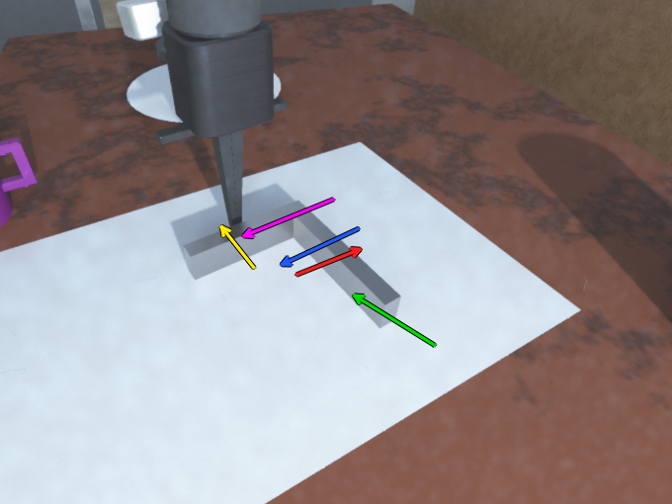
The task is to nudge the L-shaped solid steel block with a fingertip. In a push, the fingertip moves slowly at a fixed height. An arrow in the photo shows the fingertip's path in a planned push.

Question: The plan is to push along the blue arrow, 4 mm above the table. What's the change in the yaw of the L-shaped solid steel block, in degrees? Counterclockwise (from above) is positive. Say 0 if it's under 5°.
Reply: 0
